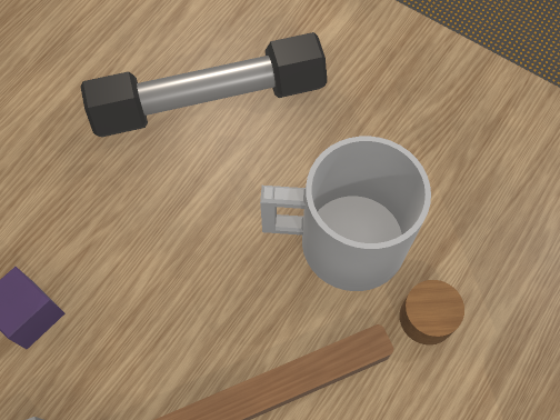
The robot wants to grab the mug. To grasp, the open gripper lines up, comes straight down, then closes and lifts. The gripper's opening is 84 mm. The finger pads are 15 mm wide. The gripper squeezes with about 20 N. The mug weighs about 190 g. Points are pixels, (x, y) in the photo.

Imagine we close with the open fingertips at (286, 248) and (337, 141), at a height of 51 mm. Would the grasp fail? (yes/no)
no
